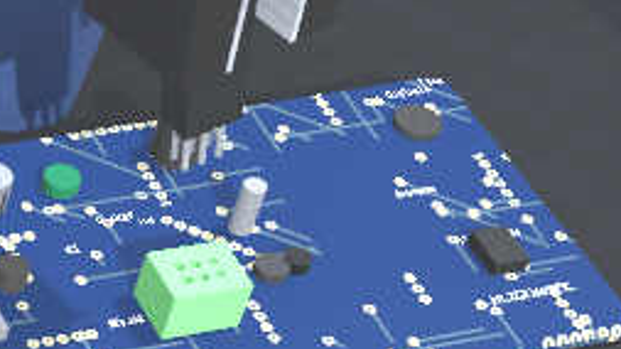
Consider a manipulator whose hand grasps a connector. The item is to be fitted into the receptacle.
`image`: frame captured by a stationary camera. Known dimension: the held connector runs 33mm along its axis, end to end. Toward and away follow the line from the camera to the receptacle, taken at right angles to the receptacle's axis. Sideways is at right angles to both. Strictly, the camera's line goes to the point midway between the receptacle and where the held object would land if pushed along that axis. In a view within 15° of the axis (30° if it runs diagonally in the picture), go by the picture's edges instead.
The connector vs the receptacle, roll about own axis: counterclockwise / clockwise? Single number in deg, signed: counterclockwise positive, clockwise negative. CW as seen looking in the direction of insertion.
+7
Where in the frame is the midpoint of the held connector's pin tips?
x=196, y=155
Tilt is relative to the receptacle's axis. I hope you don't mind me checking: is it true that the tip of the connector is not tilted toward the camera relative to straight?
Yes
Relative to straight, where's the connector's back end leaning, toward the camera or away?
It's leaning toward the camera.
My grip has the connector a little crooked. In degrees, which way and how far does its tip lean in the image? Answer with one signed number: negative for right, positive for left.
-9°
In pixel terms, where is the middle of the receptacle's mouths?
x=199, y=269
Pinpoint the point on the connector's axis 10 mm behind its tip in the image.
x=202, y=100
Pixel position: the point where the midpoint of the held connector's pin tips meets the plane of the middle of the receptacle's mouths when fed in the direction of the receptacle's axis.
x=161, y=257
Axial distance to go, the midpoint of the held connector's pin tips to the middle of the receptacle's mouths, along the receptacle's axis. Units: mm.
19 mm
